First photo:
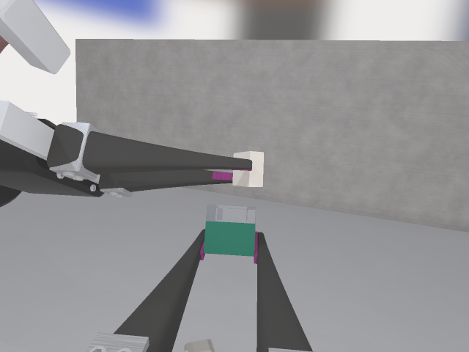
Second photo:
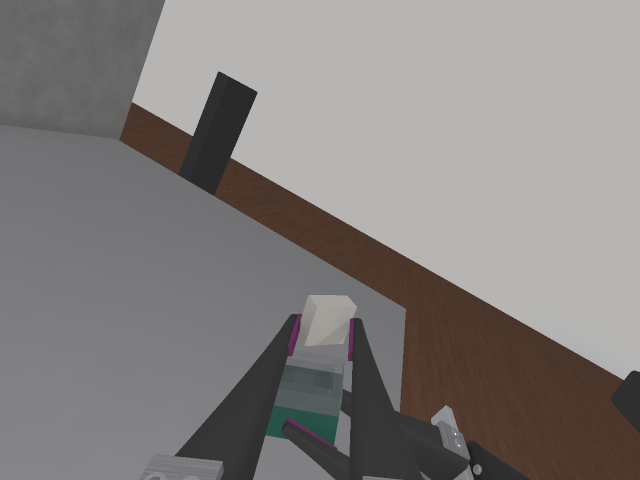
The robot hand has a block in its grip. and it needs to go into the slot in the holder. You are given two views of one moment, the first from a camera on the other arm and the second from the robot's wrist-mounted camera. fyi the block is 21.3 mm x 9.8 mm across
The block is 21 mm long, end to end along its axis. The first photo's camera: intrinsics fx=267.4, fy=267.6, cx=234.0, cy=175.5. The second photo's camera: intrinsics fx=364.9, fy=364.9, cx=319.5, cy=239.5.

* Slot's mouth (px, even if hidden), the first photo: [233, 207]
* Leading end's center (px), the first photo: [247, 186]
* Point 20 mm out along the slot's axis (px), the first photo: [235, 177]
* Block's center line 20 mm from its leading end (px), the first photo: [248, 154]
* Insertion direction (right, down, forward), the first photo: [-0.05, 0.98, -0.17]
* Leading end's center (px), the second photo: [319, 338]
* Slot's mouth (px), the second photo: [301, 370]
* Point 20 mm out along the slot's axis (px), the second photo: [305, 333]
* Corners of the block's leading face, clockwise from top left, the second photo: [296, 332], [334, 331], [343, 343], [304, 346]
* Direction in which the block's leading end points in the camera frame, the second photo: [-0.28, 0.90, 0.34]
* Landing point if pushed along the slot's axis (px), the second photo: [316, 361]
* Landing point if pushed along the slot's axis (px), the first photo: [246, 207]

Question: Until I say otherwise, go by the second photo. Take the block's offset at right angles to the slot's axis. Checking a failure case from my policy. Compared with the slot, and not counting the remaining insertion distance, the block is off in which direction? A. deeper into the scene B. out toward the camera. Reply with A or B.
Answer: A

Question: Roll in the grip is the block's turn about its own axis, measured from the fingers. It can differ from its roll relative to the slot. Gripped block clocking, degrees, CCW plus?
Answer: +32°

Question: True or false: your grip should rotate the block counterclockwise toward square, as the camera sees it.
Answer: False

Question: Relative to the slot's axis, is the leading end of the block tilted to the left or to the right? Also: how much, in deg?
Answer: Left, 10°

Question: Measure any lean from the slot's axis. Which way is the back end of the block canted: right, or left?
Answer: It's canted right.

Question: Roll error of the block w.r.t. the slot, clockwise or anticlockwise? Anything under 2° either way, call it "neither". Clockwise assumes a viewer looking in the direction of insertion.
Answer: Anticlockwise

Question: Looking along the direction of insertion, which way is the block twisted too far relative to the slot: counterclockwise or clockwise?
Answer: counterclockwise

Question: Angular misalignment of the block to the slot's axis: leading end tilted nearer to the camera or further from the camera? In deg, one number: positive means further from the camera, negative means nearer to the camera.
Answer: 1

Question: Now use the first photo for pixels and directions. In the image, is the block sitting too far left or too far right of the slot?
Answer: Right
